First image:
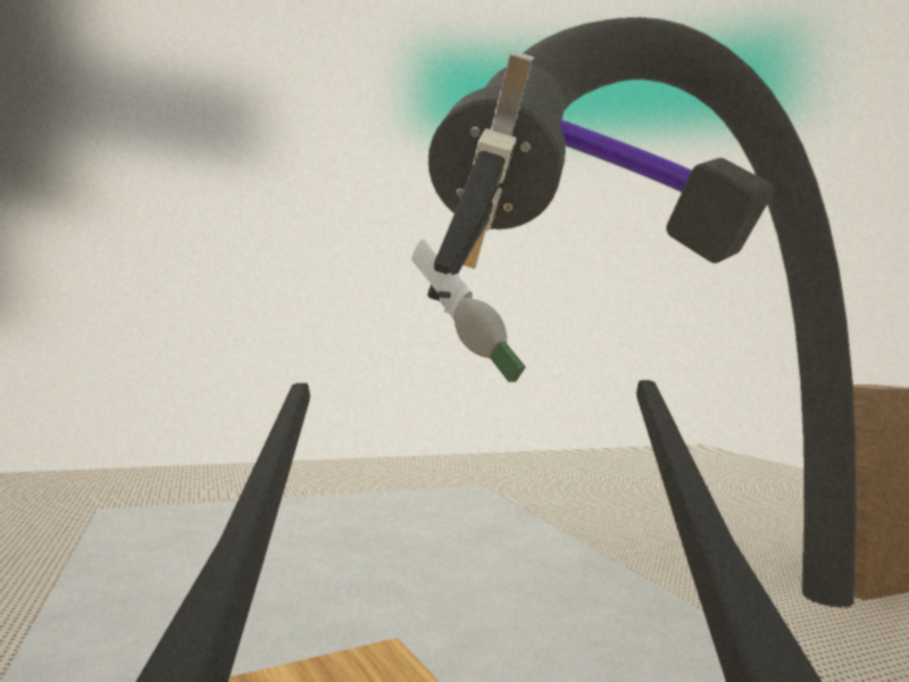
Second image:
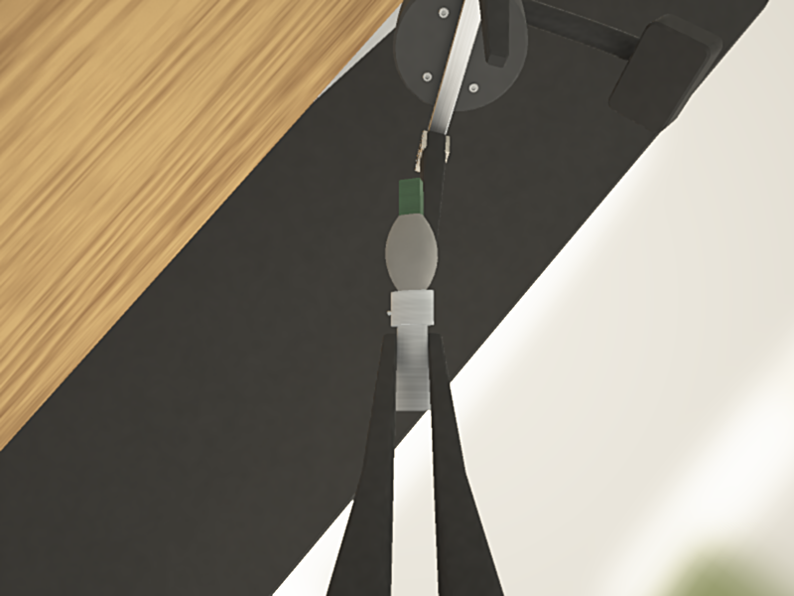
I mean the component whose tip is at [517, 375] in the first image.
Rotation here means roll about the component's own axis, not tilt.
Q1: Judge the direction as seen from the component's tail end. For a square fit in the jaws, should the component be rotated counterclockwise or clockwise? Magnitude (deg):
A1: 16 deg clockwise
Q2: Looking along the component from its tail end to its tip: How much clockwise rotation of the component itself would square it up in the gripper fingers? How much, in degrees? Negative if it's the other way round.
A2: 16
